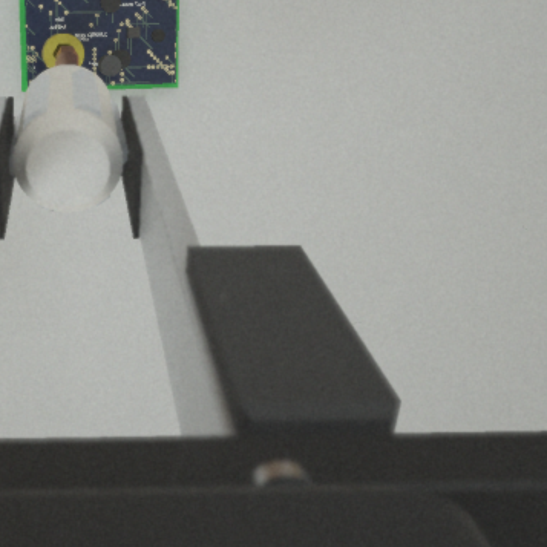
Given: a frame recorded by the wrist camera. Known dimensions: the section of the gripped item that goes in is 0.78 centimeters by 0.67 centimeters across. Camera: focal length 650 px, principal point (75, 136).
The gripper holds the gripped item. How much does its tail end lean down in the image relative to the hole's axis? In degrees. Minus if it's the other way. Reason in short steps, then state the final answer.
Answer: Tip at (67, 55)
50 mm back along its center line: (67, 100)
If it were straight, that would be at (87, 60)
The difference has a component of 40.6 px down in the image
At about 3.7 px/mm, that's 40.6 / 3.7 = 11.0 mm
Its tail end leans asin(11.0 / 50) = 13° that way, so its tip points up in the image
Answer: 13
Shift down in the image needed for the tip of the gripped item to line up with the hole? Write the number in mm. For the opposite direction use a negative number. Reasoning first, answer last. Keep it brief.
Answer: Tip at (67, 55), hole at (64, 54)
Gap along the axis ≈ 9.7 mm
Pushed straight in, it lands at (64, 54)
Its miss has a component of 0.4 px down in the image
Scale that way ≈ 2.81 px/mm
Offset = 0.4 / 2.81 = 0.1 mm
Answer: -0.1
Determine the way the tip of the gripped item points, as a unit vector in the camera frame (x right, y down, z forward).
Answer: [-0.01, -0.36, 0.93]
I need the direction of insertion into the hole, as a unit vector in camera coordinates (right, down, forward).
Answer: [-0.12, -0.15, 0.98]
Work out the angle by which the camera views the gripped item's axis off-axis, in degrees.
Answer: 14
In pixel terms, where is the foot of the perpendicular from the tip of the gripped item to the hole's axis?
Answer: (67, 54)
